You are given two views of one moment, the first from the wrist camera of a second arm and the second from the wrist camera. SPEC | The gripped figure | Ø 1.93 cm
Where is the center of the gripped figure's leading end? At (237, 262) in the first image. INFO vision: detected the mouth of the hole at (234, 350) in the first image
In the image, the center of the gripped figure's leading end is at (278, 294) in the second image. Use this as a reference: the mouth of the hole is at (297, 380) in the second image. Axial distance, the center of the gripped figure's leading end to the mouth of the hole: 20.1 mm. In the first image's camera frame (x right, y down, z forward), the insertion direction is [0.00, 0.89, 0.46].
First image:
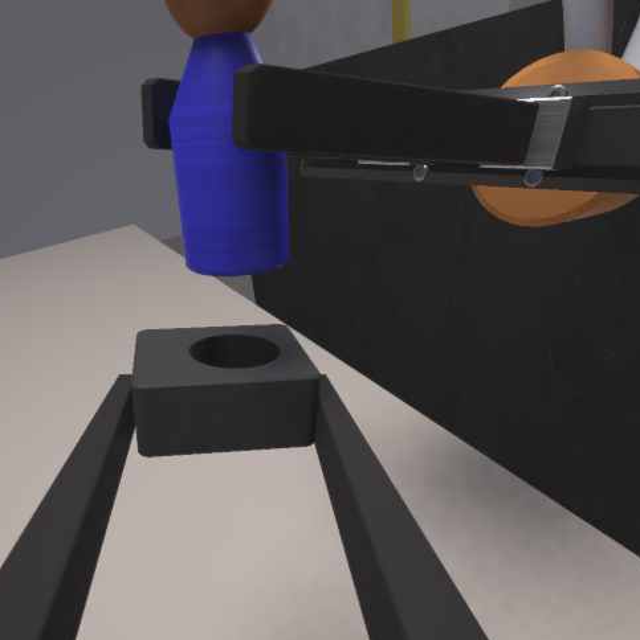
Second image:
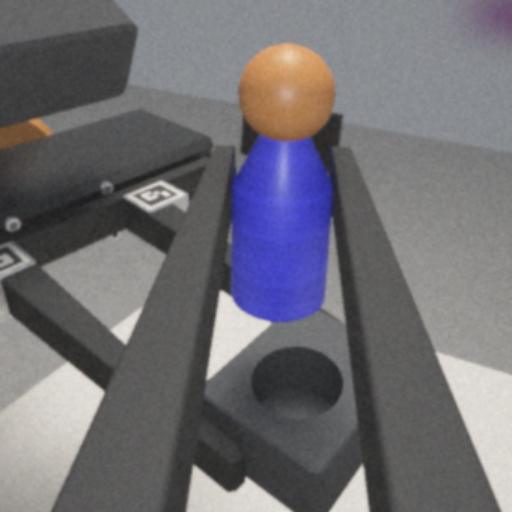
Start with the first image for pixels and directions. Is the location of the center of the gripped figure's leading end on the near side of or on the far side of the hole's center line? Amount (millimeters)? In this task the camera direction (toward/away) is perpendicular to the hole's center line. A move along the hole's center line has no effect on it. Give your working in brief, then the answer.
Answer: The first image: leading end at (237, 262), hole at (234, 350)
The second image: leading end at (278, 294), hole at (297, 380)
Let g be the gap along the axis, d the offset away from the first image's camera, and s the offset to the right in the first image
s ≈ 0.4 mm
In the first image it looks 16.5 mm out along the axis: 0.93 g + 0.37 d = 16.5
In the second image it looks 16.3 mm out along the axis: 0.68 g - 0.5 d - 0.54 s = 16.3
Solving: g = 20.0 mm, d = -5.8 mm
So: 5.8 mm to the near side

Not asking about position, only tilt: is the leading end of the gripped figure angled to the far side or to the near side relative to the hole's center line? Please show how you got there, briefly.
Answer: Leading end at (237, 262)
30 mm back along its center line: (224, 74)
If it were straight, that would be at (238, 74)
The difference has a component of 0.9 px to the near side
At about 0.75 px/mm, that's 0.9 / 0.75 = 1.2 mm
Its rear end leans asin(1.2 / 30) = 2° that way, so its leading end points to the far side
So: Far side

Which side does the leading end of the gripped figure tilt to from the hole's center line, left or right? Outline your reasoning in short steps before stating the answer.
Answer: Leading end at (237, 262)
30 mm back along its center line: (224, 74)
If it were straight, that would be at (238, 74)
The difference has a component of 14.1 px left
At about 6.24 px/mm, that's 14.1 / 6.24 = 2.3 mm
Its rear end leans asin(2.3 / 30) = 4° that way, so its leading end points right
So: Right
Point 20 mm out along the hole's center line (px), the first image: (235, 256)
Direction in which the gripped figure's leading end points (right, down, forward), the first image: [0.08, 0.87, 0.49]
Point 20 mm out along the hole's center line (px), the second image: (299, 307)
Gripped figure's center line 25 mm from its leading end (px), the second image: (283, 183)
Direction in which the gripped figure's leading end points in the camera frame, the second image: [-0.04, 0.93, 0.37]
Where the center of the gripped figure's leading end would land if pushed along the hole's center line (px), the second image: (277, 366)
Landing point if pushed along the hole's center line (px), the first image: (236, 360)
